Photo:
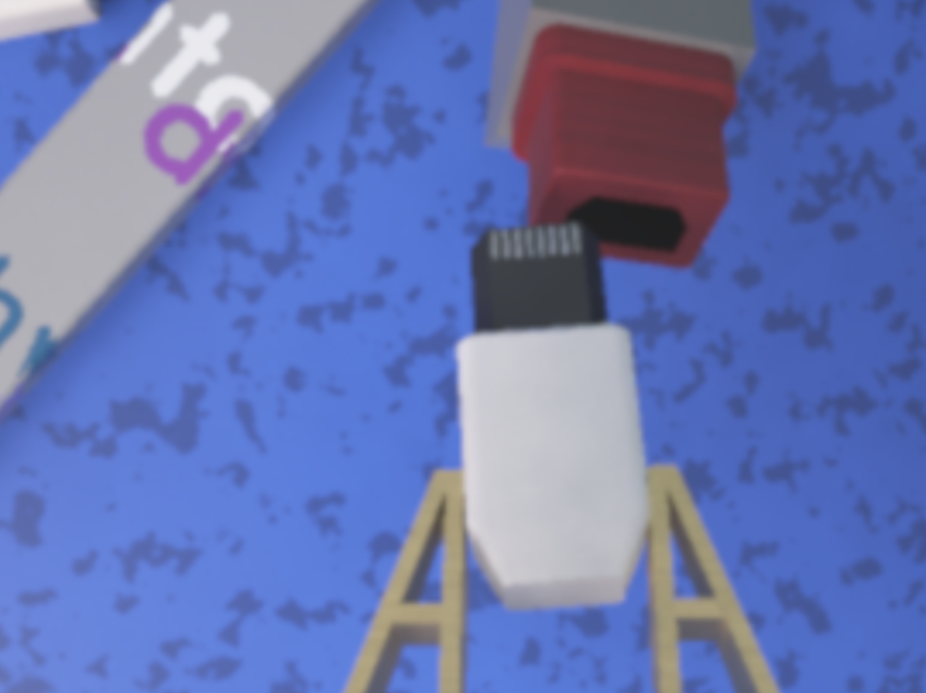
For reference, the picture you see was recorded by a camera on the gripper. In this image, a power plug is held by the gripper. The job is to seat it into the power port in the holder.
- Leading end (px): [534, 246]
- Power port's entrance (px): [626, 224]
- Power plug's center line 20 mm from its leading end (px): [548, 409]
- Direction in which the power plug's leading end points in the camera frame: [-0.08, -0.91, 0.40]
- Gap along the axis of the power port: 8.2 mm
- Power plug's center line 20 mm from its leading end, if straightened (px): [536, 408]
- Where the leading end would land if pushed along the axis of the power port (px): [533, 186]
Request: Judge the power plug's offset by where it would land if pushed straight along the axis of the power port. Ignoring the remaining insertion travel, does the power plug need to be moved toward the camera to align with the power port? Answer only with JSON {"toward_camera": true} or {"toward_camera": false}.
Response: {"toward_camera": false}
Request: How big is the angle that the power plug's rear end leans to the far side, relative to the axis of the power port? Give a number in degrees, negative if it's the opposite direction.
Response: 1
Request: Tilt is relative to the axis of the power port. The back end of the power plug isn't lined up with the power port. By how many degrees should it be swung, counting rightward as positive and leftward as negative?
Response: -4°
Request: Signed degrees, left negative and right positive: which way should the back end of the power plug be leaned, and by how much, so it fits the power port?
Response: -4°
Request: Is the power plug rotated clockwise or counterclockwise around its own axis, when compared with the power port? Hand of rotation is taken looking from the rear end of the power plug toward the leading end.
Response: Counterclockwise
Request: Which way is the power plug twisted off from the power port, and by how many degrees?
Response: Counterclockwise, 14°
